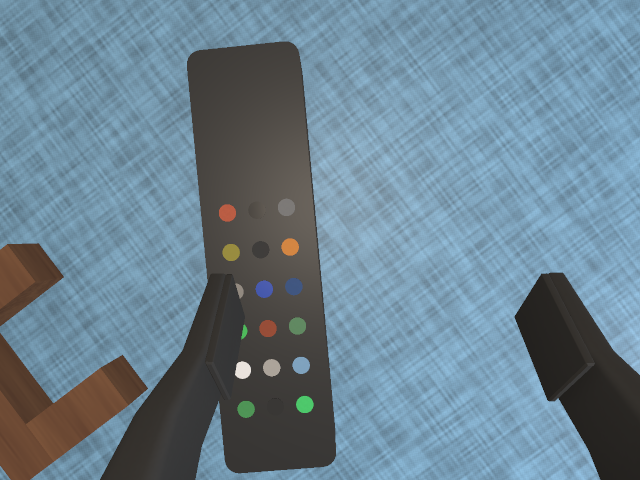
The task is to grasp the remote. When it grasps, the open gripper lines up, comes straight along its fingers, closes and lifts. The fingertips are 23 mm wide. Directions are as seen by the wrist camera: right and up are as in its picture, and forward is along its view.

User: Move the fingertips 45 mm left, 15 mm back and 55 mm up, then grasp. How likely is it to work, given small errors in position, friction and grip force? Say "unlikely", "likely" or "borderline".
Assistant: unlikely

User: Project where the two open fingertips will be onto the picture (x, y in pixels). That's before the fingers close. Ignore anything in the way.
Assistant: (68, 107) and (391, 102)

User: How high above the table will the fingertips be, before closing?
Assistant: 66 mm
